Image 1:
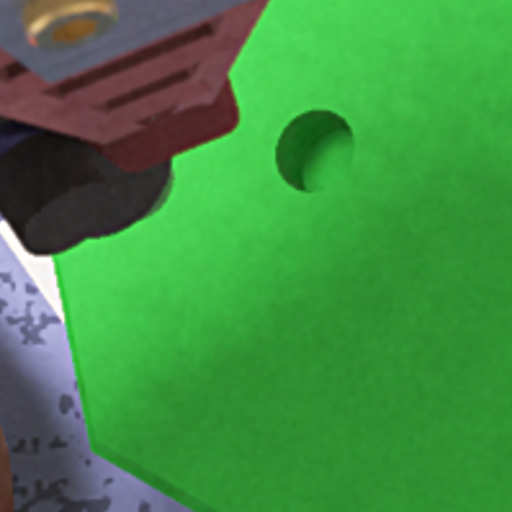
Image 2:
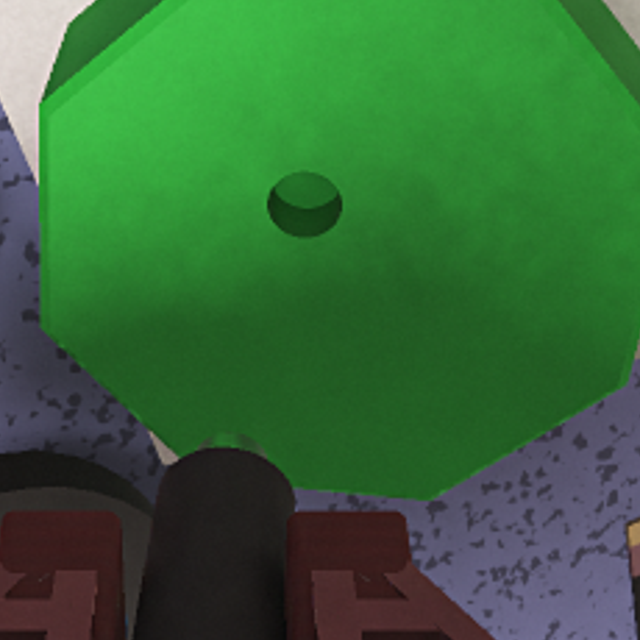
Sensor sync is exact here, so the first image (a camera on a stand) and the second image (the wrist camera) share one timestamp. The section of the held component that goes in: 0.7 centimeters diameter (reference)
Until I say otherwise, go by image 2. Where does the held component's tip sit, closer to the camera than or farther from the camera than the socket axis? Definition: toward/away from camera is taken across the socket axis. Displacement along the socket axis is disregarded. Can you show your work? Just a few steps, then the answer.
Image 2: tip at (231, 460), socket at (304, 205)
Image 1: tip at (136, 181), socket at (314, 150)
Let g be the gap along the axis, d the offset away from image 2's camera, and s the offset to the right in image 2
s ≈ -4.6 mm
In image 2 it looks 23.8 mm out along the axis: 0.49 g + 0.87 d + 0.02 s = 23.8
In image 1 it looks 10.1 mm out along the axis: 0.48 g - 0.69 d - 0.54 s = 10.1
Solving: g = 30.6 mm, d = 10.2 mm
Final answer: Farther

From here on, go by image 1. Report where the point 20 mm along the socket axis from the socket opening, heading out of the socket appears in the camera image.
(219, 84)

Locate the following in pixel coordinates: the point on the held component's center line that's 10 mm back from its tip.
(76, 146)

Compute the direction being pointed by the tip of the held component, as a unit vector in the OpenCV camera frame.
[0.37, 0.24, 0.90]

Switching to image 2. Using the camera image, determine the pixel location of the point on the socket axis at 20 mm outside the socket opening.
(295, 310)

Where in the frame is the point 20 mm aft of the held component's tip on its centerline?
(213, 605)

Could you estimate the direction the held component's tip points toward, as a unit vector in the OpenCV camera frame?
[0.09, -0.63, 0.77]

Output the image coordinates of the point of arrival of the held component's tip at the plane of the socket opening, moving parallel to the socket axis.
(252, 285)

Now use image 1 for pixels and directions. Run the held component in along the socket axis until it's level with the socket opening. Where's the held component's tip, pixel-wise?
(293, 272)

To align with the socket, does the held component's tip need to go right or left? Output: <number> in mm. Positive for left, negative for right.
-2.0
